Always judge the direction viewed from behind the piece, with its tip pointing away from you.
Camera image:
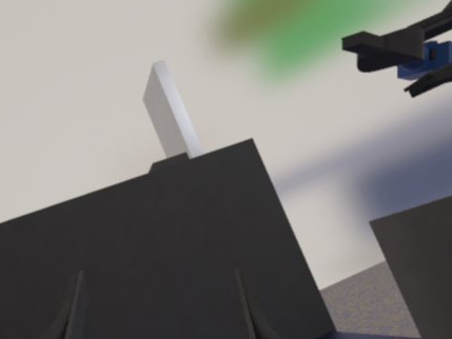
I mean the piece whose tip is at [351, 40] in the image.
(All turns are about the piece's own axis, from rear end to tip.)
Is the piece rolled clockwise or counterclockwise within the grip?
Counterclockwise
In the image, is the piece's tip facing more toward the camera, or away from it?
Toward
